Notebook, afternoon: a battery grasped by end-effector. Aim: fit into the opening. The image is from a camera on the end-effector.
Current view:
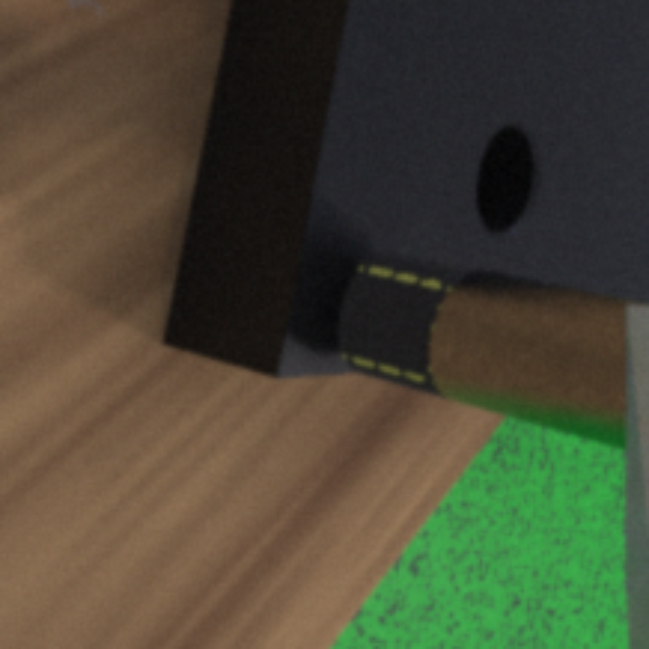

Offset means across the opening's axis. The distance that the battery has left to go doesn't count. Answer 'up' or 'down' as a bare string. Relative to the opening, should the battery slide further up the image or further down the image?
up

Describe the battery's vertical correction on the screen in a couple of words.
Move it up

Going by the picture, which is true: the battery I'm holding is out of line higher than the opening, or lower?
lower

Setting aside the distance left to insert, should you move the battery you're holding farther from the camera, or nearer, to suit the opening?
Farther

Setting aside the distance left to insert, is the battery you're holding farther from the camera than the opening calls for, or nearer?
Nearer
